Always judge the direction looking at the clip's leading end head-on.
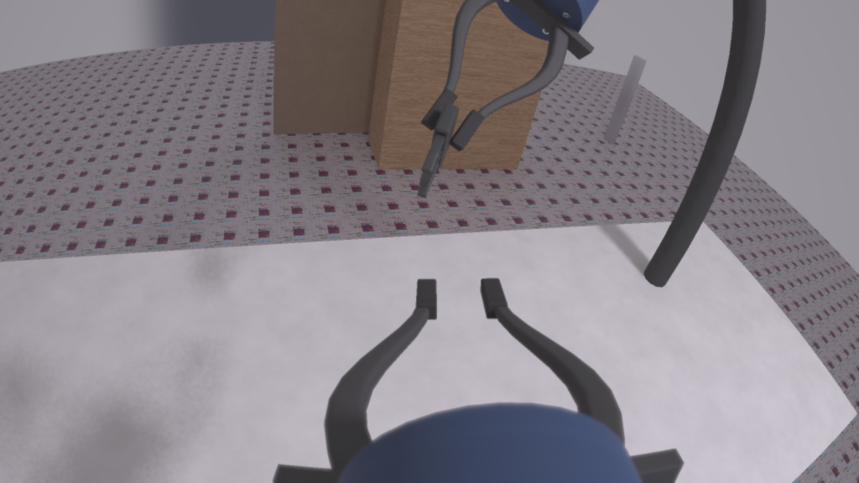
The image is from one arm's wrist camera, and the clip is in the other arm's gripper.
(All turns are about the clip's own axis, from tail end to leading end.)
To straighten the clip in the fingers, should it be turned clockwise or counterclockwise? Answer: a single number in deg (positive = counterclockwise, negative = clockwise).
-20
